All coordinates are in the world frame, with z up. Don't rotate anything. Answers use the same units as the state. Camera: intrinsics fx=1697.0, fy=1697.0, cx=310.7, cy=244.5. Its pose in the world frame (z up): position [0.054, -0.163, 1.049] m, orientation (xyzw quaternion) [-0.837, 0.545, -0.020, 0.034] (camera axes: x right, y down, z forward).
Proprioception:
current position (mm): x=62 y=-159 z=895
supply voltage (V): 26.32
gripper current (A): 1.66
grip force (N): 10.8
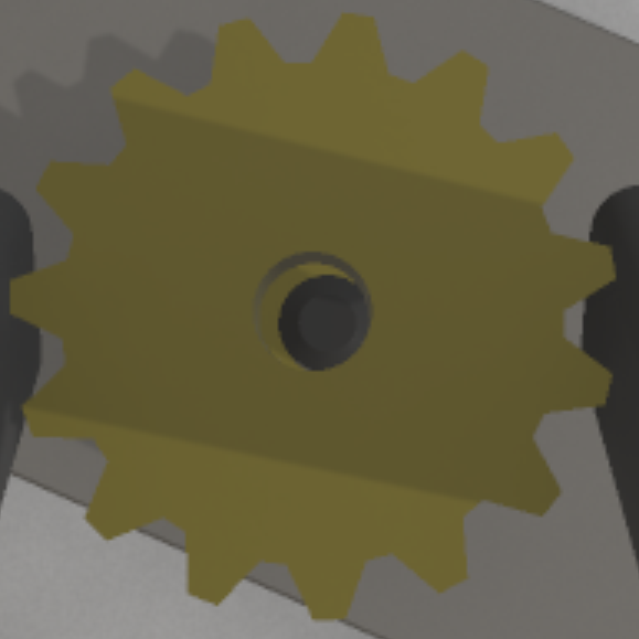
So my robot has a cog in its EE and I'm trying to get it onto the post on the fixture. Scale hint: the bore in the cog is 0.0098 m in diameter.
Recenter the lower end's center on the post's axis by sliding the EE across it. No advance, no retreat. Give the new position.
x=62 y=-160 z=895
